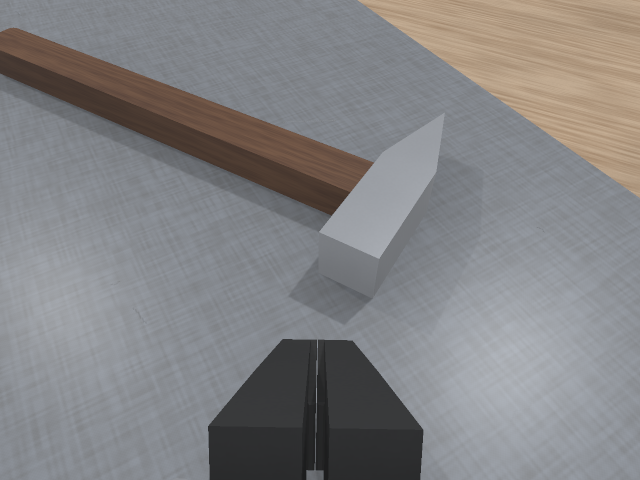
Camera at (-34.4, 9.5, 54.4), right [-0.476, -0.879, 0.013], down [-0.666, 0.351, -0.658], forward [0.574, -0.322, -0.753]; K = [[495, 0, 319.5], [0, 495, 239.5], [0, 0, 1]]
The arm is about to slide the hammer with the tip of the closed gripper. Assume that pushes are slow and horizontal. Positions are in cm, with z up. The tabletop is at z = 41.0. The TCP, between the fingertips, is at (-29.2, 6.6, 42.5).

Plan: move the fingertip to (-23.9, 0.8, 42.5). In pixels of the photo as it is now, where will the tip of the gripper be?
(390, 176)

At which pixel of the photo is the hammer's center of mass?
(350, 188)

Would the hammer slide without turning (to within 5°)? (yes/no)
no

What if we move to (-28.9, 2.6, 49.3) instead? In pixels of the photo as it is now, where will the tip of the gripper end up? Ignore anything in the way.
(498, 93)

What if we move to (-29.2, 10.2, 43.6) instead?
(173, 413)

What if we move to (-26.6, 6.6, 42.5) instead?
(275, 293)
